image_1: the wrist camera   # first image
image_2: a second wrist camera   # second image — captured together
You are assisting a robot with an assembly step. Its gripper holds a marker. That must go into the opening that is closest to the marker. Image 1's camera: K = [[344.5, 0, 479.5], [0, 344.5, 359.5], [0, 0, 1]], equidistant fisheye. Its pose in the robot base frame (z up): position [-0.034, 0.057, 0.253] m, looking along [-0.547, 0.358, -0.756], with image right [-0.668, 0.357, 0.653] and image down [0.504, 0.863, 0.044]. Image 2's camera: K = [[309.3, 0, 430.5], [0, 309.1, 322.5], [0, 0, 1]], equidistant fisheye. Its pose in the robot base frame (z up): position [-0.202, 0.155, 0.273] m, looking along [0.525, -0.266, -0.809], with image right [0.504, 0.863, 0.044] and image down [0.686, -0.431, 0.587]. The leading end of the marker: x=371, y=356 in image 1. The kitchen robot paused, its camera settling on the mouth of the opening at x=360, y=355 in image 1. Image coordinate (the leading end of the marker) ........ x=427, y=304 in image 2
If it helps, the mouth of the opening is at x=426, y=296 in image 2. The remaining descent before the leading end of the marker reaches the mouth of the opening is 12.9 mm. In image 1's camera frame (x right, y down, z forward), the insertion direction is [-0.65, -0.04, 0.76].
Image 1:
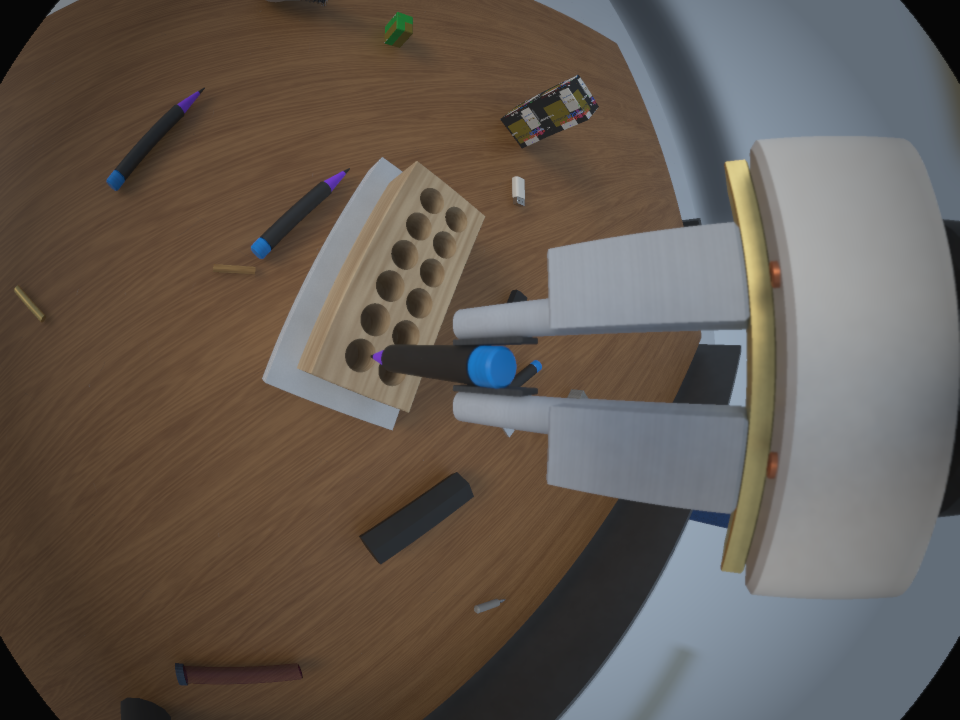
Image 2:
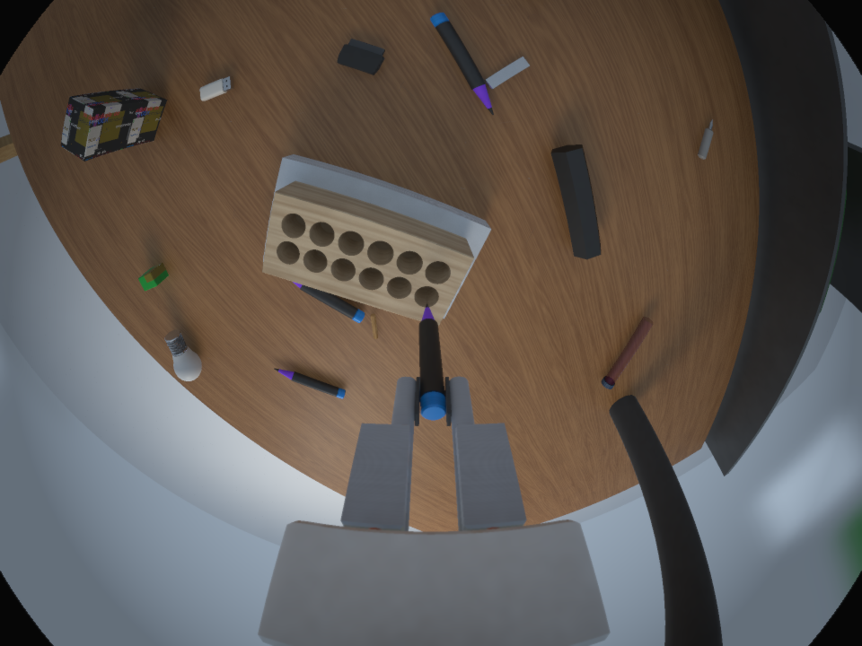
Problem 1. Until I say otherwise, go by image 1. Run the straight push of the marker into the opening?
Yes. It's lined up and straight, so push it straight in.
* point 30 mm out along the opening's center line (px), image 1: x=382, y=357
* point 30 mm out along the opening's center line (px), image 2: x=427, y=319
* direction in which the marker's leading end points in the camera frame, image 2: [-0.04, -0.59, 0.81]
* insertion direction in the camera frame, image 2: [-0.04, -0.59, 0.81]
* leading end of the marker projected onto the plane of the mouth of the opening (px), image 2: x=426, y=295
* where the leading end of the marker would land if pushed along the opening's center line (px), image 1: x=362, y=355
